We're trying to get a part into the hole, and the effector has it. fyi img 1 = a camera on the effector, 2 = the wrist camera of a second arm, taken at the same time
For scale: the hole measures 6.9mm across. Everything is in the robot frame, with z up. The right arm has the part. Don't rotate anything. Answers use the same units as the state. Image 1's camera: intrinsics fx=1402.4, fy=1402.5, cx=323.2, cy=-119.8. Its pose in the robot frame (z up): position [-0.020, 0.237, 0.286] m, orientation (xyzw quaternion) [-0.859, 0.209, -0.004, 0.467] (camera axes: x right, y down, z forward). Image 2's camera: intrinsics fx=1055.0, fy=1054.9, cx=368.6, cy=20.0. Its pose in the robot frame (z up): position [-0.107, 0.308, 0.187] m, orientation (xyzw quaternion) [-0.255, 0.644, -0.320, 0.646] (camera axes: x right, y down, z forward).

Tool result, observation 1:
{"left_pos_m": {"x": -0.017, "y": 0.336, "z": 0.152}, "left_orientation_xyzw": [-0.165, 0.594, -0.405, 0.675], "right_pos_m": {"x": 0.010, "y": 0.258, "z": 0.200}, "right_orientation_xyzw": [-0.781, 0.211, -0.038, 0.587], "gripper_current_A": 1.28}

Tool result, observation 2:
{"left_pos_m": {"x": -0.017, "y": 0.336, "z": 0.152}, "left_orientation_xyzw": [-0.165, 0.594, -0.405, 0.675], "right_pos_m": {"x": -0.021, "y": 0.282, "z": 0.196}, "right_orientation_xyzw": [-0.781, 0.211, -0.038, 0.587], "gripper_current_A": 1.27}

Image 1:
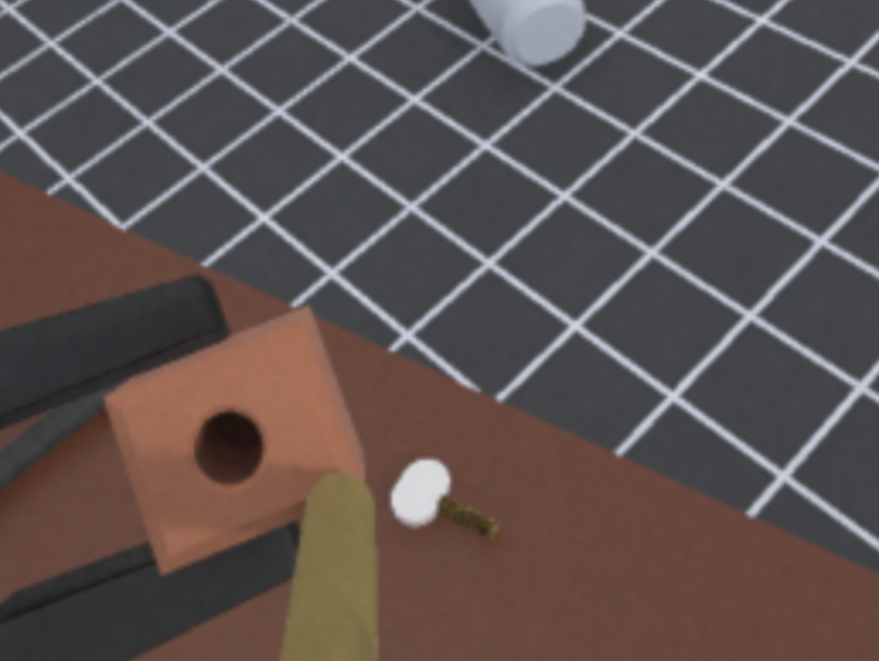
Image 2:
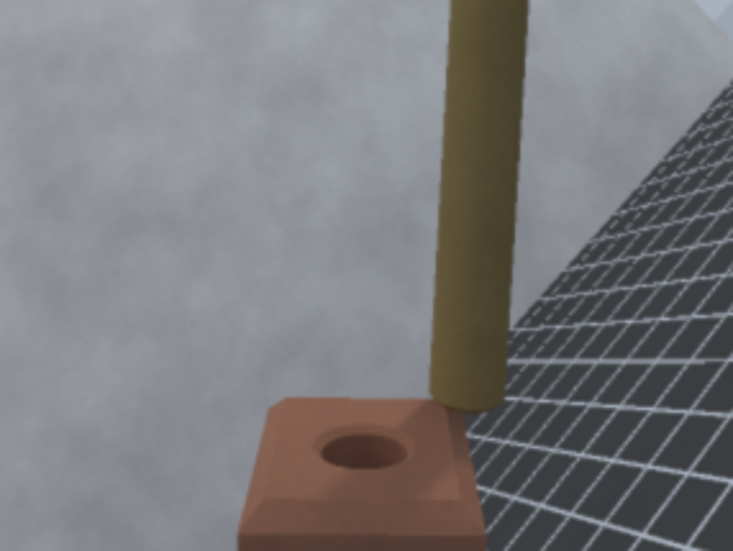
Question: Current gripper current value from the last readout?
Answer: 1.27 A
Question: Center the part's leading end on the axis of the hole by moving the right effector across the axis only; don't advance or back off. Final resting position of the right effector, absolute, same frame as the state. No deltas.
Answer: {"x": -0.029, "y": 0.289, "z": 0.201}
